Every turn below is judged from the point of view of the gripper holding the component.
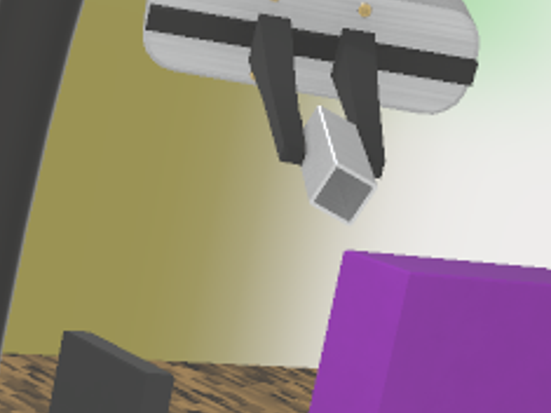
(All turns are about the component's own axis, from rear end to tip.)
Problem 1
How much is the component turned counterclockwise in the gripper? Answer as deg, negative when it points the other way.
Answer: 20
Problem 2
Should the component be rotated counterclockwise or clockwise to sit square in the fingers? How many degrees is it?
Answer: 20° clockwise
